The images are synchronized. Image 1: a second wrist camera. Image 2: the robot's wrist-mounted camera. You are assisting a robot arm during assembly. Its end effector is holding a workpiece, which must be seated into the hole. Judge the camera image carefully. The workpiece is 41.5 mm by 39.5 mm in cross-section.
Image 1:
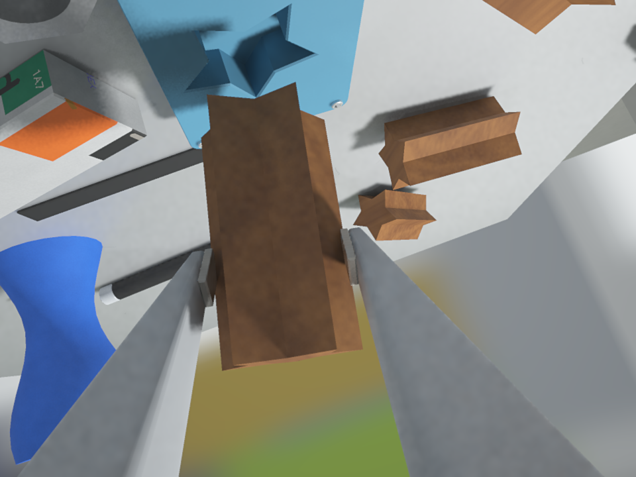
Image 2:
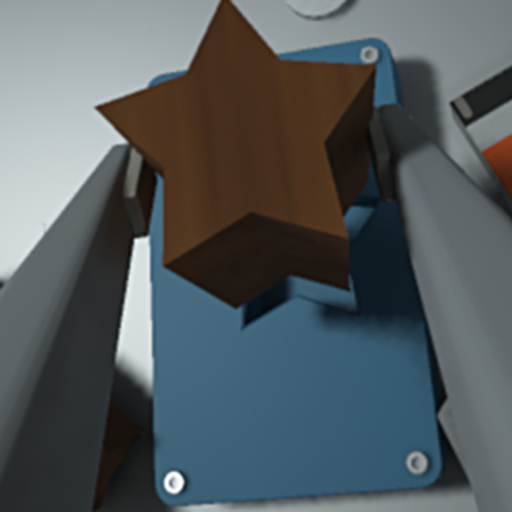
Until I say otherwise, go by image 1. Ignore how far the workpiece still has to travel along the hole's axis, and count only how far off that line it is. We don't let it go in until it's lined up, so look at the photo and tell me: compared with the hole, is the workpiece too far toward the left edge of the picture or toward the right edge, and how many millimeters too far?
Toward the left edge, 3.1 mm
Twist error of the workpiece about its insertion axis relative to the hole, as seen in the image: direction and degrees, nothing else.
counterclockwise 3°
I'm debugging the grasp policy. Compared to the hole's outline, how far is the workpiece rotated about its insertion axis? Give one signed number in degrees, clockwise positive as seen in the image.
-3°
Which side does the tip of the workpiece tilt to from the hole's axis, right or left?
right
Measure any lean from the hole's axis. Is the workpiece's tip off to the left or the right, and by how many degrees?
The right, 11°
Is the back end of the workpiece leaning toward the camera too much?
Yes
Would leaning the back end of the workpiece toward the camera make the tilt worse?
Yes
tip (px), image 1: (259, 118)
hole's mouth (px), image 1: (249, 59)
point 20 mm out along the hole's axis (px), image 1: (267, 111)
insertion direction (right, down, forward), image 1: [-0.33, -0.91, 0.24]
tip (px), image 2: (283, 222)
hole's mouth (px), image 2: (293, 240)
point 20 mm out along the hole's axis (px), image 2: (271, 226)
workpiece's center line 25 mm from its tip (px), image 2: (273, 200)
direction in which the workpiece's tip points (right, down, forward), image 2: [0.03, 0.30, 0.95]
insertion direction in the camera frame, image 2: [0.22, 0.29, 0.93]
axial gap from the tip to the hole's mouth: 21.4 mm
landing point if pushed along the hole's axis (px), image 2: (305, 237)
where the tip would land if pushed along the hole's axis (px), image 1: (240, 62)
